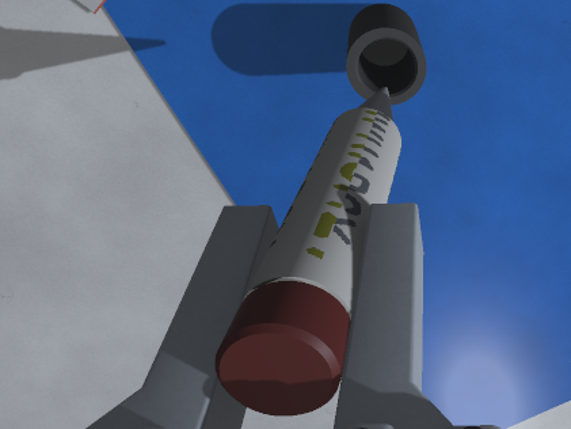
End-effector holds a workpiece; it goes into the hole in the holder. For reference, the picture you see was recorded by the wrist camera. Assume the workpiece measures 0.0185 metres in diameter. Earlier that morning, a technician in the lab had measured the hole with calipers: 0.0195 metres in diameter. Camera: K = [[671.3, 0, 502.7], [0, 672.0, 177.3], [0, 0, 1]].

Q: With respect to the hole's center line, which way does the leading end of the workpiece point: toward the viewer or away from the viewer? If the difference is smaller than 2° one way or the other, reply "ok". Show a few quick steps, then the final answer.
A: Leading end at (384, 89)
50 mm back along its center line: (357, 162)
If it were straight, that would be at (390, 150)
The difference has a component of 9.6 px away from the viewer
At about 3.84 px/mm, that's 9.6 / 3.84 = 2.5 mm
Its back end leans asin(2.5 / 50) = 3° that way, so its leading end points toward the viewer
Answer: toward
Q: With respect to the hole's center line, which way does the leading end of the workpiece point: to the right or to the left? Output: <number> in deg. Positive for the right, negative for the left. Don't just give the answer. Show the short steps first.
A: Leading end at (384, 89)
50 mm back along its center line: (357, 162)
If it were straight, that would be at (390, 150)
The difference has a component of 34.8 px to the left
At about 4.21 px/mm, that's 34.8 / 4.21 = 8.3 mm
Its back end leans asin(8.3 / 50) = 10° that way, so its leading end points to the right
Answer: 10
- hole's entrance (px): (386, 67)
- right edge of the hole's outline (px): (415, 65)
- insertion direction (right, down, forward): [-0.19, -0.41, 0.89]
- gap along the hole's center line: 24.8 mm
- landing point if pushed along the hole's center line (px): (382, 68)
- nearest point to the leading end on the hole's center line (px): (389, 89)
